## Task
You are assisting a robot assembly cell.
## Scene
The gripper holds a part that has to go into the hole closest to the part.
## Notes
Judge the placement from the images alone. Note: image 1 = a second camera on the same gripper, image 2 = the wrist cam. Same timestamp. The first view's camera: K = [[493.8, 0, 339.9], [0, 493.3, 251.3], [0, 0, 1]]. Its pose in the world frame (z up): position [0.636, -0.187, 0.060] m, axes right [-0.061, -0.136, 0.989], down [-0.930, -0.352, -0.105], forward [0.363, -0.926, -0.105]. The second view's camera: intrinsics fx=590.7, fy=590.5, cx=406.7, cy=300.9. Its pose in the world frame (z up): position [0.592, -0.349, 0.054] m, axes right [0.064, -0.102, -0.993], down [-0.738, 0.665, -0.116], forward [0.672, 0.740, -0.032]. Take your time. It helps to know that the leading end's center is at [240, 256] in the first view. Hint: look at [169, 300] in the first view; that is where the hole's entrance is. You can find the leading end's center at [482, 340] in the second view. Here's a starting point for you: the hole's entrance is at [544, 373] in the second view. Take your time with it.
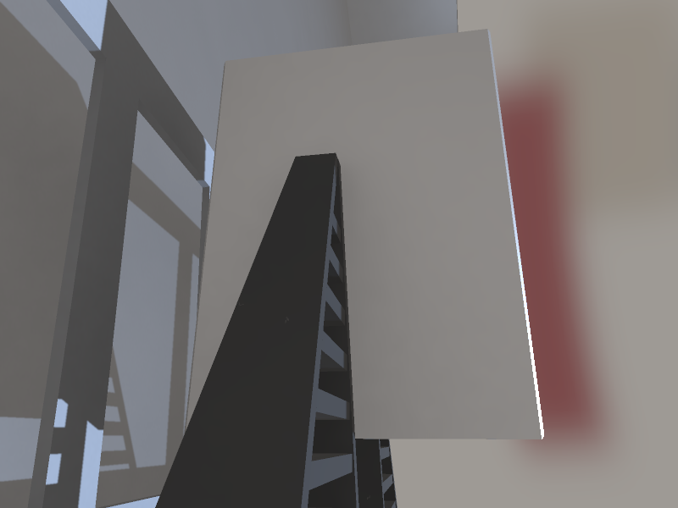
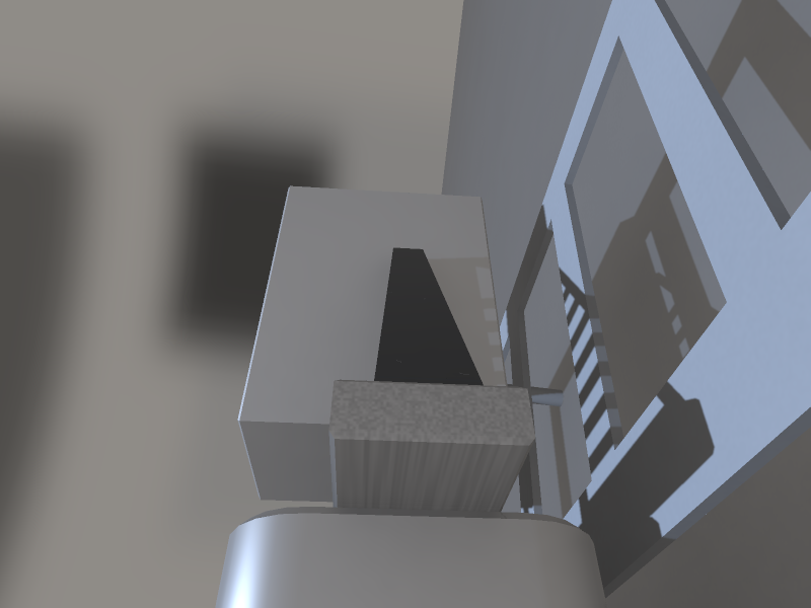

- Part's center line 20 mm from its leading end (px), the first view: [362, 249]
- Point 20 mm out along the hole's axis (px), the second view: [440, 361]
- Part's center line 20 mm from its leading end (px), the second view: [381, 335]
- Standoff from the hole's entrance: 12 mm
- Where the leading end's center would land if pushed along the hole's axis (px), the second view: [541, 347]
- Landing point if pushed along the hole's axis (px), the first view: [171, 263]

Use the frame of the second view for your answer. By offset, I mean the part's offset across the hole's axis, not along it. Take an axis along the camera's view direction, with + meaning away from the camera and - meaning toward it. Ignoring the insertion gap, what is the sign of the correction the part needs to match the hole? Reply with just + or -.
-

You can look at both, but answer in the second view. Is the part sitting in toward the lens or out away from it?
out

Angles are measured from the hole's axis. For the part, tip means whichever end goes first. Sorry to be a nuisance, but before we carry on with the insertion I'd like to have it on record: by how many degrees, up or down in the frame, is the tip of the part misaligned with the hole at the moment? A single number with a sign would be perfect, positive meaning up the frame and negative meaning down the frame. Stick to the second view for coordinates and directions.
+4°

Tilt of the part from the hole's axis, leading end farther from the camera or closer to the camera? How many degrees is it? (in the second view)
1 degree farther

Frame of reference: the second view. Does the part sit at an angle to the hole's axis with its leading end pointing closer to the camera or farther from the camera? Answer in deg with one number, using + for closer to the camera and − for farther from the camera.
-1
